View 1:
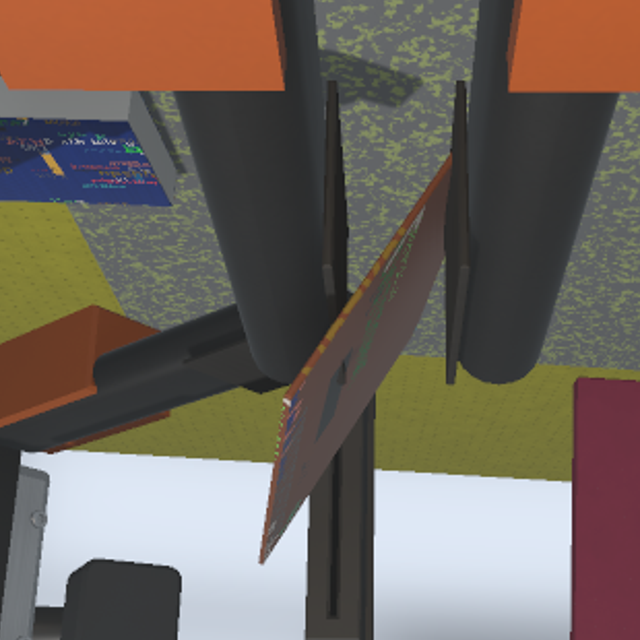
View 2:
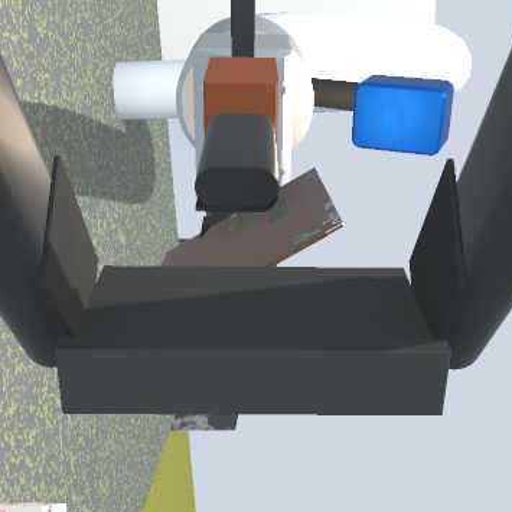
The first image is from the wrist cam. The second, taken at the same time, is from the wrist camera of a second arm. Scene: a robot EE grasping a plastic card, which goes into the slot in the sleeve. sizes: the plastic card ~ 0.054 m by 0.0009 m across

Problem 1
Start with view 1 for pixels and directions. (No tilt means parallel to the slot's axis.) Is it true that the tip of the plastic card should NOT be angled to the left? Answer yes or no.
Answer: yes
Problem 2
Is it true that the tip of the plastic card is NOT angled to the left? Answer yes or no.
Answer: no
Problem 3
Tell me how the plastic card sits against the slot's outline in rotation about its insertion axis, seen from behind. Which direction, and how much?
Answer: Clockwise, 30 degrees
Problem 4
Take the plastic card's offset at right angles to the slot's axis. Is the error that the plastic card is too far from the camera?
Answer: Yes
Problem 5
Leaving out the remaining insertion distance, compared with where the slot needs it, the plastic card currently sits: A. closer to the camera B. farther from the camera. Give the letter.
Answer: B
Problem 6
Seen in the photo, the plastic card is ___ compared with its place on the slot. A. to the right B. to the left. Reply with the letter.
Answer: A
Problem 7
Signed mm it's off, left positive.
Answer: -1.5 mm
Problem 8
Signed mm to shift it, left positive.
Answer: 1.5 mm
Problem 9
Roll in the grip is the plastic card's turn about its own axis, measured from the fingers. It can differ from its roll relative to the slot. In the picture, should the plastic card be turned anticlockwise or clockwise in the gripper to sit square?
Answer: anticlockwise
